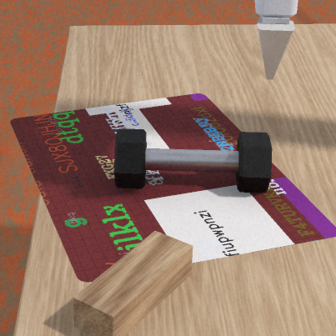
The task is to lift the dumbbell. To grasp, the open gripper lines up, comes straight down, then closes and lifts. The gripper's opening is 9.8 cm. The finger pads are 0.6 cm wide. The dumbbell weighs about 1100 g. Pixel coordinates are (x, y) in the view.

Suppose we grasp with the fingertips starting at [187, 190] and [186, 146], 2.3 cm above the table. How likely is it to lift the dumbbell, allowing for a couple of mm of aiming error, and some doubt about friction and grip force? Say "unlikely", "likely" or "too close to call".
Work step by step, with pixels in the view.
Way in: clear.
The fingers overlap it by 1.8 cm from their tips.
Width at the pads: 2.3 cm
Once gripped, the pads press on it head-on.
Weight: about 1100 g
Center of mass: [191, 160], 0.5 cm horizontally from the middle of where it's gripped
The pads can hold that.
Answer: likely
